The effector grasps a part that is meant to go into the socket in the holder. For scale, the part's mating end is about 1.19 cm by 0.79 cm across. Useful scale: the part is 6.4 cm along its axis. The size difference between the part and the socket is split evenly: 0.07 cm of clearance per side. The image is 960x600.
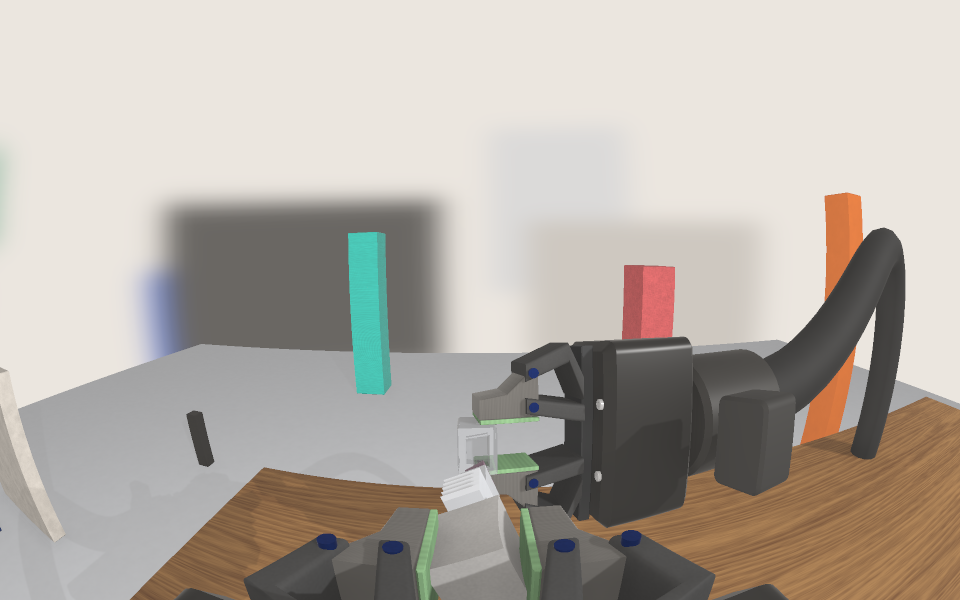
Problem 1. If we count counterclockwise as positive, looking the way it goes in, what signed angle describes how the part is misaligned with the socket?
22°

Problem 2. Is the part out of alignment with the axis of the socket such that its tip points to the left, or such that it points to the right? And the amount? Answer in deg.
3° right

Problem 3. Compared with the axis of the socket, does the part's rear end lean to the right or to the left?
left

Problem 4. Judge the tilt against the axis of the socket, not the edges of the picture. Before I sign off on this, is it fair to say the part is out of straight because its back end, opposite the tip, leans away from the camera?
Yes

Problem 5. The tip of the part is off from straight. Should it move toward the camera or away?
away

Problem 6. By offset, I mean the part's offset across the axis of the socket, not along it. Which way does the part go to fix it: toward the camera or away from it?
Toward the camera, 4 mm.

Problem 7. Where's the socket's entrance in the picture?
(477, 452)

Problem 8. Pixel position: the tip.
(479, 476)

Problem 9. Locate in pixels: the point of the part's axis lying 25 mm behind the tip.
(479, 509)

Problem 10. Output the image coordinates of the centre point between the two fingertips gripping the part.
(479, 543)

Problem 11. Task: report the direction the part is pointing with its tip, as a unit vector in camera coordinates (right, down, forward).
[0.01, 0.02, 1.00]

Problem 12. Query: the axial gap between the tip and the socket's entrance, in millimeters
18

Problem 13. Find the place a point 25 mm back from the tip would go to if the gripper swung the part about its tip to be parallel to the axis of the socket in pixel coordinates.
(482, 502)

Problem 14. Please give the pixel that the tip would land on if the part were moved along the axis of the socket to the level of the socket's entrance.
(478, 461)
